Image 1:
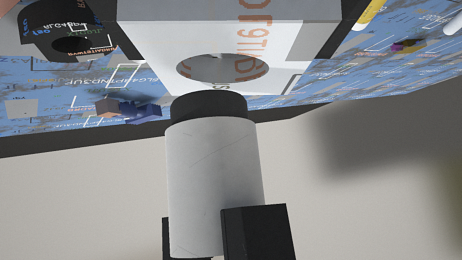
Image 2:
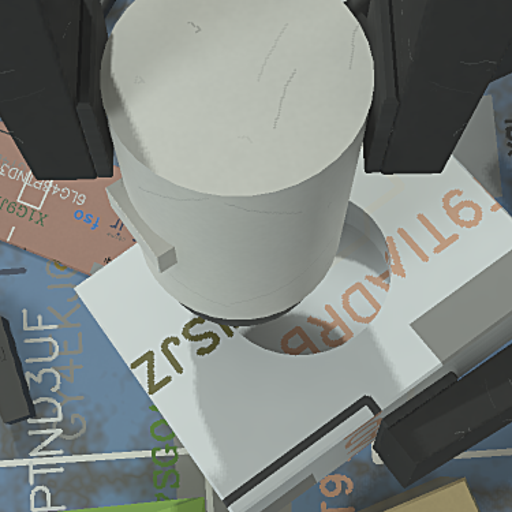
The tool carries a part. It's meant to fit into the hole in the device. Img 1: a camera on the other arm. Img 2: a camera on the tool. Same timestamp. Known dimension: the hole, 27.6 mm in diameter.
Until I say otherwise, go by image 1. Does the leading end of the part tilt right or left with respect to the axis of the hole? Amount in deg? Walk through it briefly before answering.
Leading end at (208, 103)
30 mm back along its center line: (216, 200)
If it were straight, that would be at (208, 200)
The difference has a component of 8.4 px right
At about 3.37 px/mm, that's 8.4 / 3.37 = 2.5 mm
Its tail end leans asin(2.5 / 30) = 5° that way, so its leading end points left
Answer: left, 5 deg
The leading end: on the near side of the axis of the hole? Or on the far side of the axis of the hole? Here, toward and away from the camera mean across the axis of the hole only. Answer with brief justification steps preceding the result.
Image 1: leading end at (208, 103), hole at (222, 70)
Image 2: leading end at (239, 252), hole at (301, 270)
Let g be the gap along the axis, d the offset away from image 1's camera, and s the offset to the right in image 1
s ≈ -4.3 mm
In image 1 it looks 10.3 mm out along the axis: 0.95 g + 0.32 d + 0.01 s = 10.3
In image 2 it looks -8.1 mm across the axis (right is positive): -0.93 d + 0.36 s = -8.1
Solving: g = 8.5 mm, d = 7.0 mm
Answer: far side
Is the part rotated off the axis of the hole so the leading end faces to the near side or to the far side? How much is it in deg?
far side, 7 deg
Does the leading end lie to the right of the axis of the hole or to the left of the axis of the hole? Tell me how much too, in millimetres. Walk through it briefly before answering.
Leading end at (208, 103), hole at (222, 70)
Gap along the axis ≈ 8.5 mm
Pushed straight in, it lands at (208, 77)
Its miss has a component of 14.1 px left
Scale that way ≈ 3.24 px/mm
Offset = 14.1 / 3.24 = 4.4 mm
Answer: left, 4.4 mm
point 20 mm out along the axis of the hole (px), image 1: (223, 137)
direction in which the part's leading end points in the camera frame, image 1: [-0.10, -0.96, 0.26]
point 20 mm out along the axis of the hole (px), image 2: (287, 212)
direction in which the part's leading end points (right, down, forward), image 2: [0.01, 0.29, 0.96]
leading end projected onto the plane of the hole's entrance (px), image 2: (248, 274)
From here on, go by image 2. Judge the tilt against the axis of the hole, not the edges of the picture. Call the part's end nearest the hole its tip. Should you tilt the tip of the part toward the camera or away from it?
toward
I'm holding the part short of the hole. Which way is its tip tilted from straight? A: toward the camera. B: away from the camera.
B
